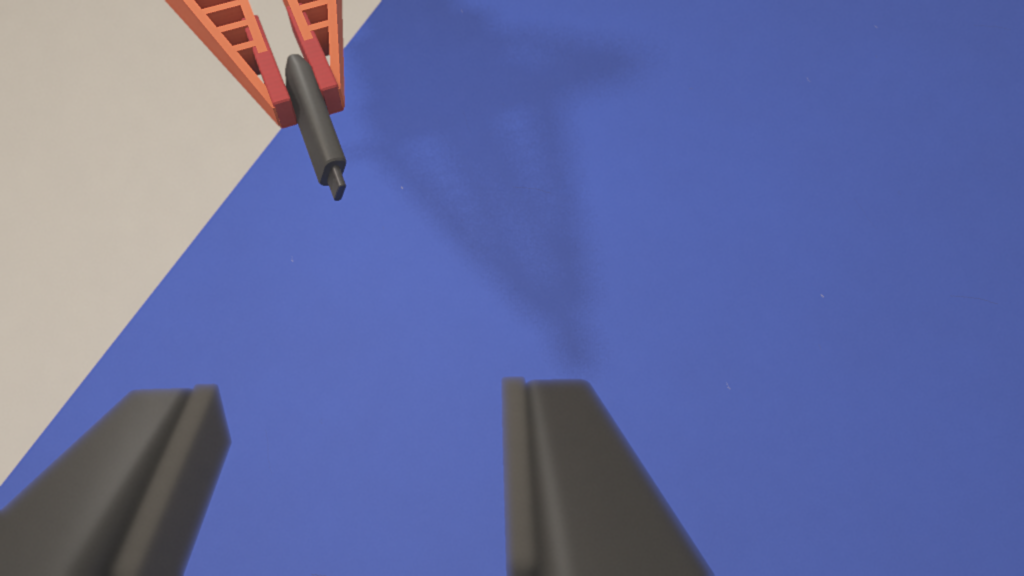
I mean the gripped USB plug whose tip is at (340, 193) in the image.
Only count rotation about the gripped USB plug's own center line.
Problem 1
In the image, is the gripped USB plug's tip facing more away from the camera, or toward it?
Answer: Toward
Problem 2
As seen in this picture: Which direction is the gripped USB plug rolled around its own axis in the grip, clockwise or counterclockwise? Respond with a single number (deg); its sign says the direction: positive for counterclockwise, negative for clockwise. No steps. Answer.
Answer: -19
